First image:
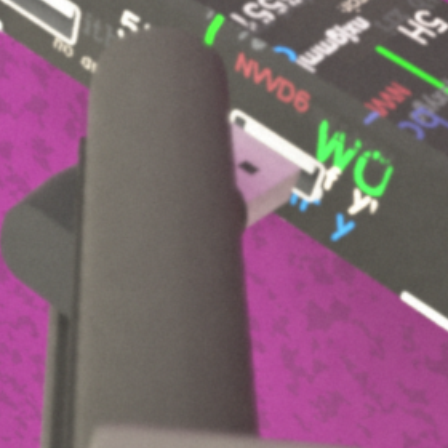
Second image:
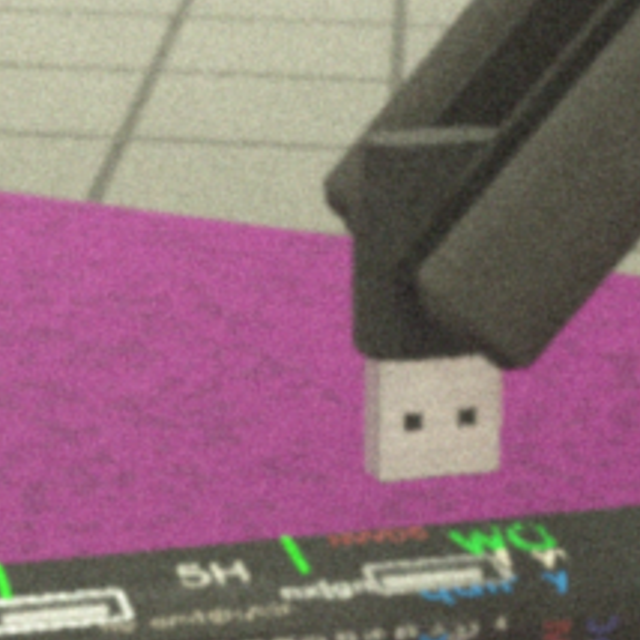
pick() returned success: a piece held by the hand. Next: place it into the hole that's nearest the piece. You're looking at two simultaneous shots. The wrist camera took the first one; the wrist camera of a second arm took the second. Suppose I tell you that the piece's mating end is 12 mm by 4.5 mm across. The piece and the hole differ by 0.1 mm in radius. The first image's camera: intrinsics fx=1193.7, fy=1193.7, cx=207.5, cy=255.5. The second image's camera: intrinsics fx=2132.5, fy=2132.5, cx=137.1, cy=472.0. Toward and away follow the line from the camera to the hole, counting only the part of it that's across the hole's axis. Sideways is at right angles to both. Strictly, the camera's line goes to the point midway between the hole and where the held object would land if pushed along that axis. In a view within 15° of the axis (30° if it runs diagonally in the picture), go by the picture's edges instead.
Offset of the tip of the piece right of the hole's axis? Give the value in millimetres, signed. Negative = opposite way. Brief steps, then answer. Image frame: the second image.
Tip at (431, 470), hole at (436, 574)
Gap along the axis ≈ 8.2 mm
Pushed straight in, it lands at (426, 547)
Its miss has a component of 12.2 px left
Scale that way ≈ 10.59 px/mm
Offset = 12.2 / 10.59 = 1.2 mm
Answer: -1.2

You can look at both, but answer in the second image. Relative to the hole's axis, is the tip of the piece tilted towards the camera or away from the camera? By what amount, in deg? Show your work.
If it were straight, the piece would be seen about 65° from end-on
It's seen about 73° from end-on
Its back end leans 73 - 65 = 8° away from the camera, so its tip points towards the camera
Answer: towards, 8°

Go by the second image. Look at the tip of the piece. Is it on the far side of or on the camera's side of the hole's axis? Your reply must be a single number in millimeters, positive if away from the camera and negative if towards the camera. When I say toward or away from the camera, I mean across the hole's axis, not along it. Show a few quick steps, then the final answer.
The second image: tip at (431, 470), hole at (436, 574)
The first image: tip at (250, 154), hole at (273, 155)
Let g be the gap along the axis, d the offset away from the second image's camera, and s the offset to the right in the second image
s ≈ -1.2 mm
In the second image it looks 9.7 mm out along the axis: 0.89 g + 0.46 d = 9.7
In the first image it looks 1.8 mm out along the axis: 0.69 g - 0.72 d - 0.06 s = 1.8
Solving: g = 8.1 mm, d = 5.4 mm
Answer: 5.4

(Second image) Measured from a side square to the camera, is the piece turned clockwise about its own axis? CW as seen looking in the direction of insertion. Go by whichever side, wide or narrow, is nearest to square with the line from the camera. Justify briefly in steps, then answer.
Across its tip, its midline runs from (371, 476) to (491, 465)
Square to the camera, that would run from (368, 470) to (495, 471)
So it's rolled about 20° counterclockwise
Answer: no

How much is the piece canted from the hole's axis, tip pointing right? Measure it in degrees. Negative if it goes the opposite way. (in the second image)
4

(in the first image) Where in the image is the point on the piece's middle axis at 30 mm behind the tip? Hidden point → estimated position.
(69, 259)

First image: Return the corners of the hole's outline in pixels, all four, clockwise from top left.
(235, 112), (322, 168), (311, 199), (226, 143)

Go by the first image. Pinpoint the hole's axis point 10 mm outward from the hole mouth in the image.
(222, 194)

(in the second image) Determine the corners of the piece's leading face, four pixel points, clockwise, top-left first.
(363, 470), (482, 458), (500, 471), (379, 483)

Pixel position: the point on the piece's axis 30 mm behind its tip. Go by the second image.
(435, 155)

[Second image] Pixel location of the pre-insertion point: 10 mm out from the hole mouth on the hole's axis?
(443, 478)

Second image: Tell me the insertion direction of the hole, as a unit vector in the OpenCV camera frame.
[-0.01, 0.91, 0.42]

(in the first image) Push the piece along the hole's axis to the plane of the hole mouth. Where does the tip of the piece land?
(292, 123)

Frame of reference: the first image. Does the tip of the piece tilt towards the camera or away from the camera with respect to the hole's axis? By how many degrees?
away, 7°

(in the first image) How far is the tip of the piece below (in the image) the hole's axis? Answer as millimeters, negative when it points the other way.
-1.6

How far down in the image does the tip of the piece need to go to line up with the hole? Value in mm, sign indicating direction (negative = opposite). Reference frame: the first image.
1.6

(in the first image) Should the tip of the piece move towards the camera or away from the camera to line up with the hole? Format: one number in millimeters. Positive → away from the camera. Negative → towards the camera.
5.2

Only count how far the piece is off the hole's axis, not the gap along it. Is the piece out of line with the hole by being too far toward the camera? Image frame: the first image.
Yes
